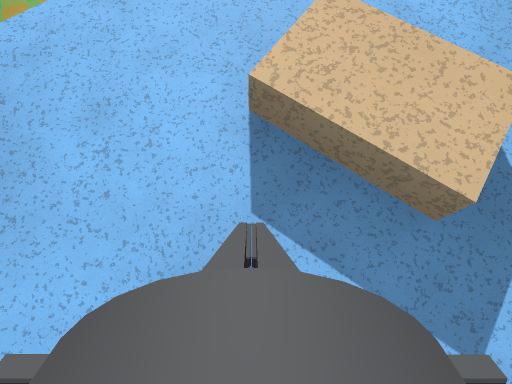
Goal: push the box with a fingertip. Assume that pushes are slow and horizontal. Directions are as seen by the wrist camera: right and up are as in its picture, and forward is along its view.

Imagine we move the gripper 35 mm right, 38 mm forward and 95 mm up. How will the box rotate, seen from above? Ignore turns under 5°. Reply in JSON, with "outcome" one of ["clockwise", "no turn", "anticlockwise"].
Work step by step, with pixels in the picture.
The push goes from (251, 237) to (318, 47).
In the picture, it goes mostly up.
The center of mass is at (378, 96).
The push's line passes left of the center of mass.
Pushing up, left of the center of mass, turns it clockwise.
Answer: {"outcome": "clockwise"}
